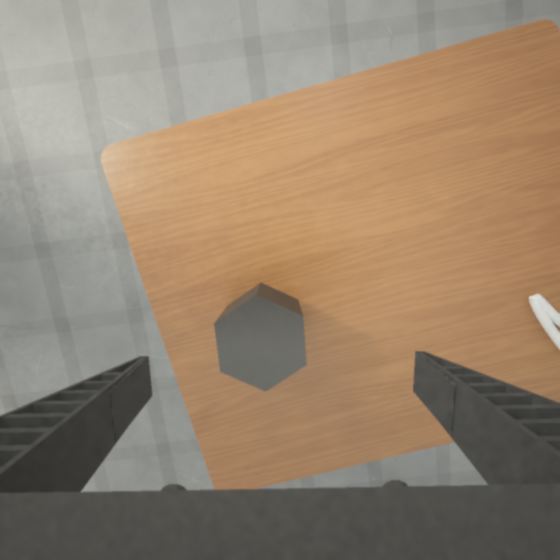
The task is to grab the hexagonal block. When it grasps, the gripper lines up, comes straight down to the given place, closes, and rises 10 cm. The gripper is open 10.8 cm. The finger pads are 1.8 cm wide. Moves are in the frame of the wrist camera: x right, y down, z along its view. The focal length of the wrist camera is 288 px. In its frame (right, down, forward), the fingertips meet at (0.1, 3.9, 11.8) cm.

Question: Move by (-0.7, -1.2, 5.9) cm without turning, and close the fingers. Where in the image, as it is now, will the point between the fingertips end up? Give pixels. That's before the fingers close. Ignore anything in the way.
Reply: (270, 323)

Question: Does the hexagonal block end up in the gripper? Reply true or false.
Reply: true

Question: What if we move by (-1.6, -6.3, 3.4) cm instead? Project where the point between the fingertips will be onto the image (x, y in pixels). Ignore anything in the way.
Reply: (251, 233)

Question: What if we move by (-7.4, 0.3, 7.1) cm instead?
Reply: (169, 343)

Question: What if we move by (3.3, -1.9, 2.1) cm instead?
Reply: (350, 319)

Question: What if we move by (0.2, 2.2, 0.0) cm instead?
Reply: (288, 427)

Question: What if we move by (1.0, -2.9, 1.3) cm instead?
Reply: (303, 299)

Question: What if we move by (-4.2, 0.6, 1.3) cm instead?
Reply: (190, 376)

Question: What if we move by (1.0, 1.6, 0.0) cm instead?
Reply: (306, 412)
